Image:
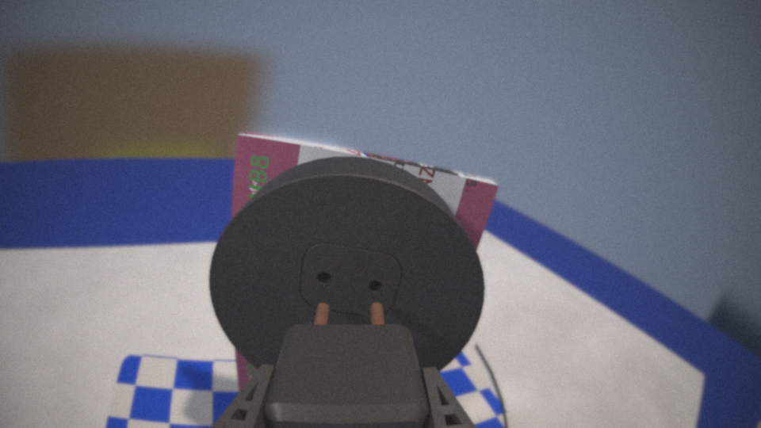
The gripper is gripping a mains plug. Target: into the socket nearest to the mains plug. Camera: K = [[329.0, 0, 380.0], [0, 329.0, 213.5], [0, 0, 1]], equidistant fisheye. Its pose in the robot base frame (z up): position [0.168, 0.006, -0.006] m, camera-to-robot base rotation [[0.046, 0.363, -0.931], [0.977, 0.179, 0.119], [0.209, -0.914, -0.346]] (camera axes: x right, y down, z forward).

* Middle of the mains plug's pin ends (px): x=349, y=307
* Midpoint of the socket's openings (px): x=349, y=282
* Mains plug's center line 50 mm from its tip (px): x=346, y=417
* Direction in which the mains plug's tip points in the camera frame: [-0.06, -0.28, 0.96]
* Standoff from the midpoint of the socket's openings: 0.0064 m
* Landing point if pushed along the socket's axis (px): x=350, y=296
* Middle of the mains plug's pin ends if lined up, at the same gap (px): x=349, y=292

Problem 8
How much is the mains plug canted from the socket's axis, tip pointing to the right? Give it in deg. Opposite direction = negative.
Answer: 0

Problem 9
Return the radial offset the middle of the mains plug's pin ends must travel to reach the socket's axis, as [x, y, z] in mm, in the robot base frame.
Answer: [0.0, -1.2, 6.3]

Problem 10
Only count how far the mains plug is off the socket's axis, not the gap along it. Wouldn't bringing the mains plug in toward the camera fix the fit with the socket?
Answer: Yes

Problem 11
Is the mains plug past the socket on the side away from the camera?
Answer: Yes

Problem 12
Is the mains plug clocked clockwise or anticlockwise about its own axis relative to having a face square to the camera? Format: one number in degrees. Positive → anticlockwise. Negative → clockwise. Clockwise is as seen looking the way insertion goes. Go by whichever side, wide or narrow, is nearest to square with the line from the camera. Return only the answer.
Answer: 3

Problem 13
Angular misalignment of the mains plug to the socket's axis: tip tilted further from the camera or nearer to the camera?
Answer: Further

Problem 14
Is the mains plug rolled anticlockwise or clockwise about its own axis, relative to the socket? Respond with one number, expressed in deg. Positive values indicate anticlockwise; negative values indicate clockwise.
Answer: 11

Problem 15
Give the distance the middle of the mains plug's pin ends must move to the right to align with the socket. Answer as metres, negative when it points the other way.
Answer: -0.0005

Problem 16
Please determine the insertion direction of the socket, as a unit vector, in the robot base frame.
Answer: [-1.00, 0.00, 0.00]
